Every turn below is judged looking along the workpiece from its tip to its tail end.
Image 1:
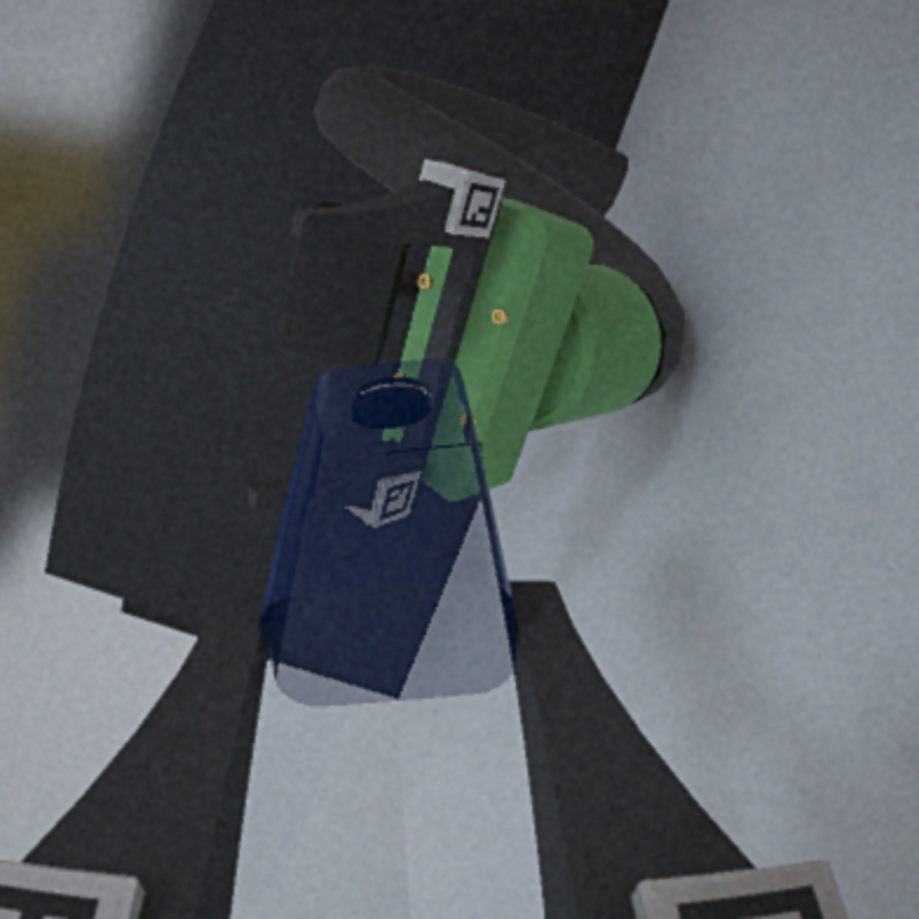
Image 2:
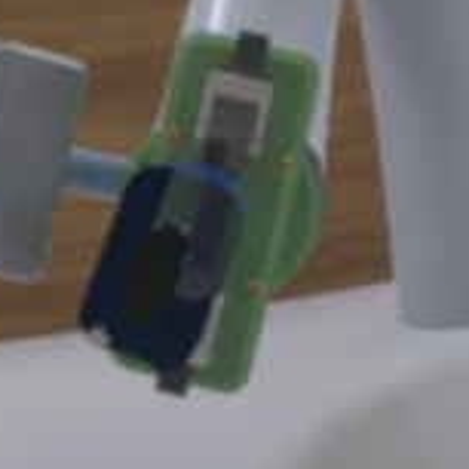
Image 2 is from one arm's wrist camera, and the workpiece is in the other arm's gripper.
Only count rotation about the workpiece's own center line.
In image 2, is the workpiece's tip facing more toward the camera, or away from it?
toward

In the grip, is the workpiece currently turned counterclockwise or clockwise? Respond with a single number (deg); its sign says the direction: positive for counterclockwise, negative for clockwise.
-7
